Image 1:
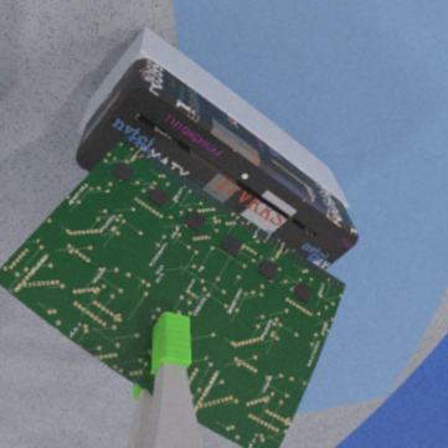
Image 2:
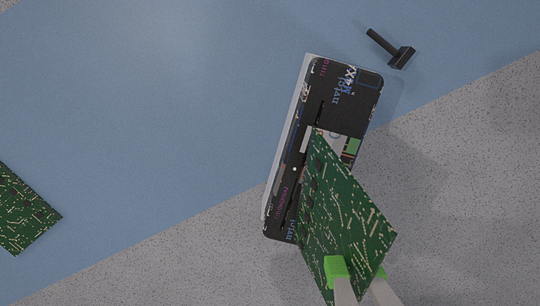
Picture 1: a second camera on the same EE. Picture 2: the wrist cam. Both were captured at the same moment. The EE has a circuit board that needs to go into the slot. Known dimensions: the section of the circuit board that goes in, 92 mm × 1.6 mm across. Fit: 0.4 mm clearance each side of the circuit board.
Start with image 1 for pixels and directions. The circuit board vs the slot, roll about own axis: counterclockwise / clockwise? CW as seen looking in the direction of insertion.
Counterclockwise
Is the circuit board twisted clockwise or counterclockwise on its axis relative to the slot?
Counterclockwise
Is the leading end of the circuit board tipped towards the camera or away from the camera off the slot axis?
Towards
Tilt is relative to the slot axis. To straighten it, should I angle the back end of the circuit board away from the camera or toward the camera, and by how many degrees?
Toward the camera, 4 degrees
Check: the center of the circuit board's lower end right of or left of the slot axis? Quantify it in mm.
Left, 2.5 mm
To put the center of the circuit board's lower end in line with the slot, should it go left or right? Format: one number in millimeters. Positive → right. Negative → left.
+2.5
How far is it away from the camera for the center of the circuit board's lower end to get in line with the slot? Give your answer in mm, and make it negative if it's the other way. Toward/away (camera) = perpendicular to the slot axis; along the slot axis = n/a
+3.1
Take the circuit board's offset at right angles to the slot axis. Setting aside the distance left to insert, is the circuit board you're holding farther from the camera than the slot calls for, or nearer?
Nearer
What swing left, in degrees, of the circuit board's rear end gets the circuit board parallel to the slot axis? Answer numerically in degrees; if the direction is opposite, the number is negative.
-32
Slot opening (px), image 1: [237, 182]
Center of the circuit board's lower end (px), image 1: [236, 213]
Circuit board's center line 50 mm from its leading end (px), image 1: [160, 336]
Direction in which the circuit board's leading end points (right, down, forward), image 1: [0.50, -0.60, 0.63]
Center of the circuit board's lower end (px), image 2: [301, 189]
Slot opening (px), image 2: [300, 170]
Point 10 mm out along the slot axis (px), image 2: [302, 176]
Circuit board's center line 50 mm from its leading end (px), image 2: [345, 264]
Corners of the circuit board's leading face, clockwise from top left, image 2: [311, 130], [314, 129], [294, 232], [292, 233]
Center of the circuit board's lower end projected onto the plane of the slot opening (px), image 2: [298, 175]
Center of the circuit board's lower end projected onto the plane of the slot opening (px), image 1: [229, 177]
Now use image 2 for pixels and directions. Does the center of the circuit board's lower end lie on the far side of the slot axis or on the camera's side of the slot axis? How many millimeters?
Far side, 3.5 mm
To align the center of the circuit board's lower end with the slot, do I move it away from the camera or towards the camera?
Towards
